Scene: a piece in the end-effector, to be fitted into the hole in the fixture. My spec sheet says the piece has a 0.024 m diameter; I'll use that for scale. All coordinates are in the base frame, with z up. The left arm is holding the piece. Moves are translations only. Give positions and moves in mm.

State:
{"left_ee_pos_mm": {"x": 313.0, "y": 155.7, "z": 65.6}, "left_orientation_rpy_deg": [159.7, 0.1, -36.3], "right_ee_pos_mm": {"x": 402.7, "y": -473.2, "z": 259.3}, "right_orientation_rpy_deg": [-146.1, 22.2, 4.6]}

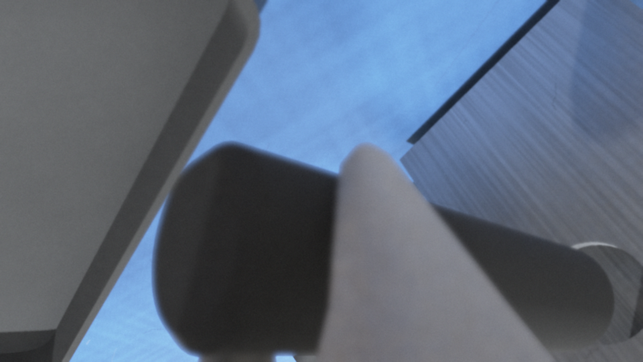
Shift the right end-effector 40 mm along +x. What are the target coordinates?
{"x": 442.7, "y": -473.2, "z": 259.3}
